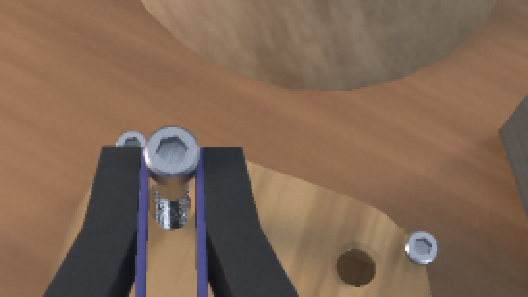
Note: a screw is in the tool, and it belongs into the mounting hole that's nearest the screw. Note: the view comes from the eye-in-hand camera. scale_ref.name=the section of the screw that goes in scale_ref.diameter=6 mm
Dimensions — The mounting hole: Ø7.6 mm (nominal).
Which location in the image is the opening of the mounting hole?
(171, 201)
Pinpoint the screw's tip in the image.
(171, 216)
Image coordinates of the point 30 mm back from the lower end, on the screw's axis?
(172, 158)
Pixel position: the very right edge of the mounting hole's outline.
(191, 202)
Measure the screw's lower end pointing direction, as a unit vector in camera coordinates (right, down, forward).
[-0.01, 0.39, 0.92]
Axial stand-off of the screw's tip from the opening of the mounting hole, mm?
2 mm
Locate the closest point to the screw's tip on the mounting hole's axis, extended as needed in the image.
(172, 197)
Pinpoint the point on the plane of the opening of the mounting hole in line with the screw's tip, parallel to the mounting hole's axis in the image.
(171, 220)
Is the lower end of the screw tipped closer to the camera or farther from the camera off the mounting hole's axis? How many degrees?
Closer, 1°
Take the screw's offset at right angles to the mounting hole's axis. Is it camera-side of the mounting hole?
Yes.
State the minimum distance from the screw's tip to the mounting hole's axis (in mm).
4 mm
